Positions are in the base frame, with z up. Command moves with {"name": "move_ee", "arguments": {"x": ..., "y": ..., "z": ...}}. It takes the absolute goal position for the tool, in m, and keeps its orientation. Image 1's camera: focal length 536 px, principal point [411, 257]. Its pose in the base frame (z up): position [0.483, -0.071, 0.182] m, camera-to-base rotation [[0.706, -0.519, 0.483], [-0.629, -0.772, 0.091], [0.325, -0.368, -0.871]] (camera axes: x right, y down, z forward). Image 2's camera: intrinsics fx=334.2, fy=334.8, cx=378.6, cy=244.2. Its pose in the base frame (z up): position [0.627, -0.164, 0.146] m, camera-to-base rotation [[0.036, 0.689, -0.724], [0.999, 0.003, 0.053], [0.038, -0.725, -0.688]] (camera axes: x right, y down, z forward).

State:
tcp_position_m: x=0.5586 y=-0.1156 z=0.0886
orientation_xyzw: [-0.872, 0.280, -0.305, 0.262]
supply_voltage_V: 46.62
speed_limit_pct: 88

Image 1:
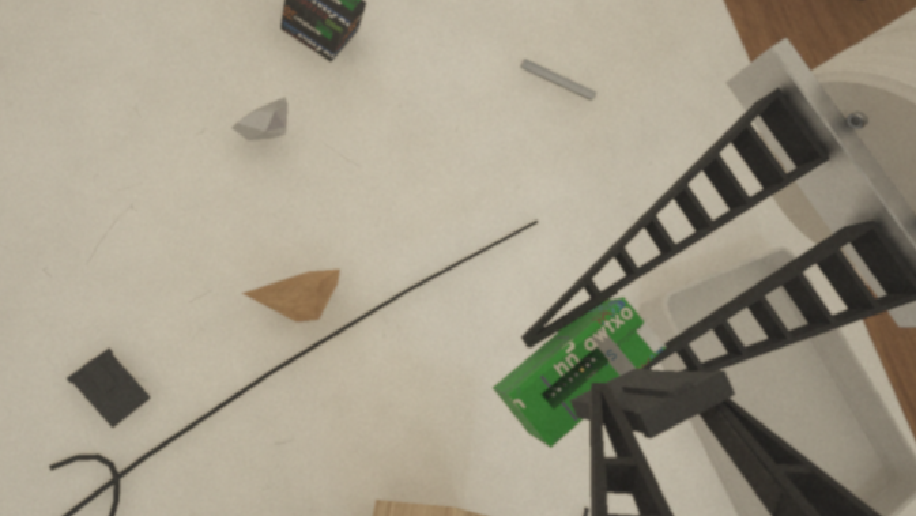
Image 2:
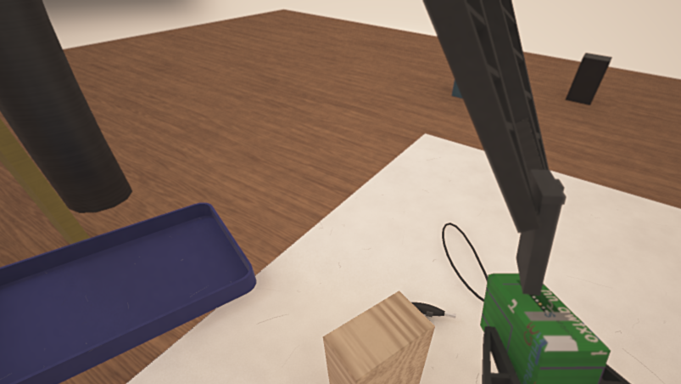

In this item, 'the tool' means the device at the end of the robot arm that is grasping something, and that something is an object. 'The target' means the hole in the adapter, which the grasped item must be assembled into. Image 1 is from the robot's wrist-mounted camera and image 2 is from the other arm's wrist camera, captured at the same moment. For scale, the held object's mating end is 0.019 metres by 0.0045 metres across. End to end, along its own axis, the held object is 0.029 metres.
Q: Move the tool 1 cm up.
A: {"name": "move_ee", "arguments": {"x": 0.5586, "y": -0.1156, "z": 0.0986}}
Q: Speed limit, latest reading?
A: 88%
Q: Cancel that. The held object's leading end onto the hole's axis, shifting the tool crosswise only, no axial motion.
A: {"name": "move_ee", "arguments": {"x": 0.5571, "y": -0.1103, "z": 0.0880}}
